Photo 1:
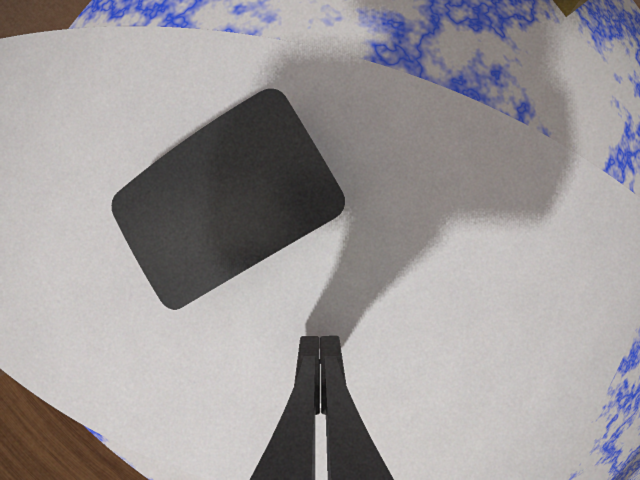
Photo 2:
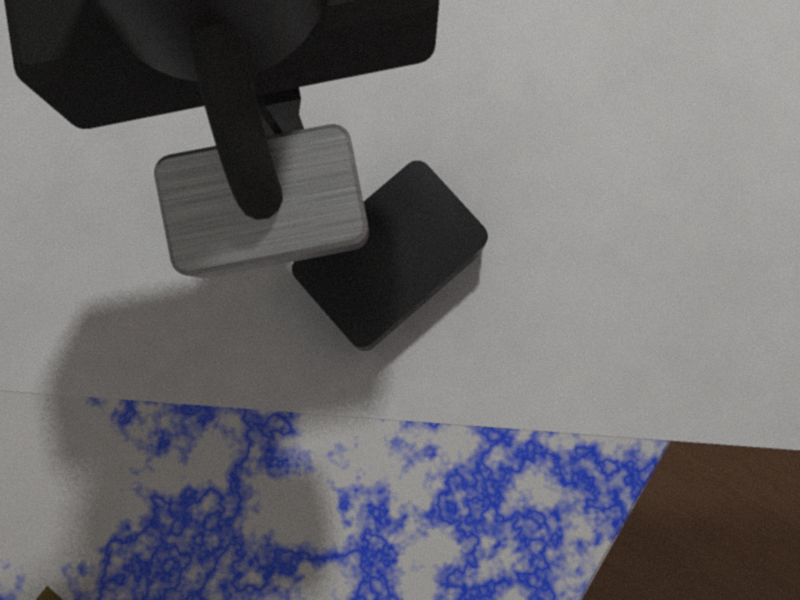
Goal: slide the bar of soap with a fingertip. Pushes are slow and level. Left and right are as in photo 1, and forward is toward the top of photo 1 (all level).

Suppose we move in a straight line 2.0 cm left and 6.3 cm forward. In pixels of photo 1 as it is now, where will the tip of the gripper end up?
(272, 209)

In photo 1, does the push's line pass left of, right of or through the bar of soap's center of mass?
Right of it

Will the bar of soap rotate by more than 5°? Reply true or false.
true
